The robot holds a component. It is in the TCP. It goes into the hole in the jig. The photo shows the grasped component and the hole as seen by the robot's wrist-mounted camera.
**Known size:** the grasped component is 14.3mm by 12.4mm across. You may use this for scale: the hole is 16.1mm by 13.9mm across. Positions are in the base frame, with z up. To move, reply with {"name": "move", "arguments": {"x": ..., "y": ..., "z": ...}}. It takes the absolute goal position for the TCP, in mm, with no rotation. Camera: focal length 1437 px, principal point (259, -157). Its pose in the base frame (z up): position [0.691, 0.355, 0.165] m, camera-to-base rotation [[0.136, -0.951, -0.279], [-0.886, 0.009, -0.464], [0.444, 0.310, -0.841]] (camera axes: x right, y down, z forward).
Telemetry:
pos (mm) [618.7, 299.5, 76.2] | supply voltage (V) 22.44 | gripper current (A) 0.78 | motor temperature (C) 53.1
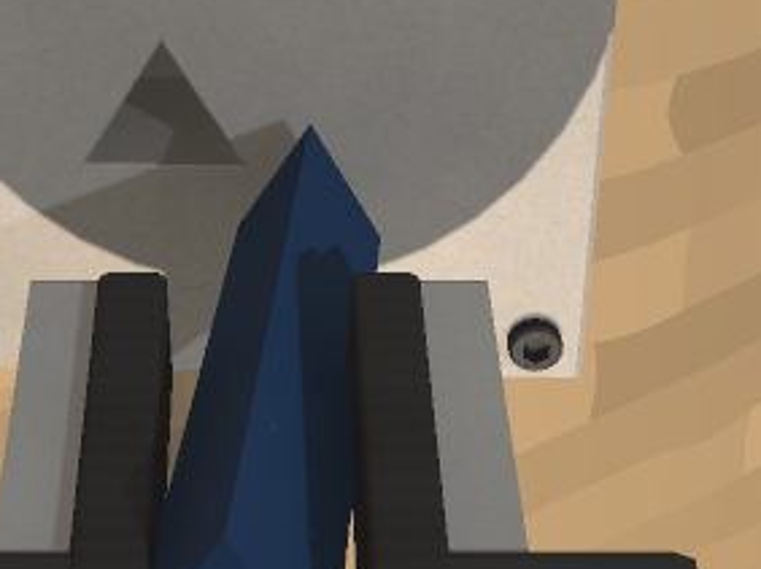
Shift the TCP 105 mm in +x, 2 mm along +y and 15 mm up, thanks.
{"name": "move", "arguments": {"x": 723.7, "y": 301.5, "z": 91.2}}

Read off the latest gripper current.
0.78 A

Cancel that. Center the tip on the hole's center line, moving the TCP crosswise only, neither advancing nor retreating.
{"name": "move", "arguments": {"x": 622.6, "y": 313.3, "z": 69.3}}
